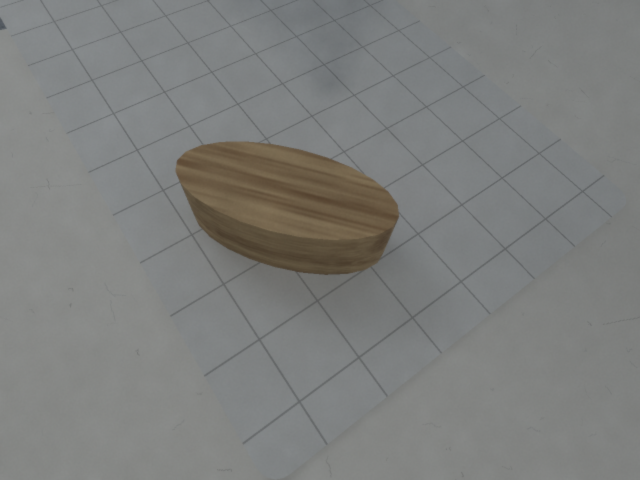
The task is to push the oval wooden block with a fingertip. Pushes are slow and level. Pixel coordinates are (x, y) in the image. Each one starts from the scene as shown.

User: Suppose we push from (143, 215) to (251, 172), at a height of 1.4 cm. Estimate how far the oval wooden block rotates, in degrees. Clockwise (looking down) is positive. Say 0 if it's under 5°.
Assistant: 34

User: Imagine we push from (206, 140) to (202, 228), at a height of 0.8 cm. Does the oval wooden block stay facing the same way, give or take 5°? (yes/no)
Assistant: no

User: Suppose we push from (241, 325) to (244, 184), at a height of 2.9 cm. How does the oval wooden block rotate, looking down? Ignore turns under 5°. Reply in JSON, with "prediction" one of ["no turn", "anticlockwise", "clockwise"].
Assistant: {"prediction": "clockwise"}

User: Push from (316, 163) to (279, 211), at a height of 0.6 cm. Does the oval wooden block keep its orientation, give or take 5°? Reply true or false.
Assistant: false

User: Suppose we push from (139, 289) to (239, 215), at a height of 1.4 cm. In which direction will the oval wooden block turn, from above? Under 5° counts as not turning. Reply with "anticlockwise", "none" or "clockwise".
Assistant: clockwise

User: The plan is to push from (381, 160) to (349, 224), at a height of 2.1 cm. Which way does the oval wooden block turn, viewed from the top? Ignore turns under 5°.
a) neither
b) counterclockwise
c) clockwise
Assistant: c
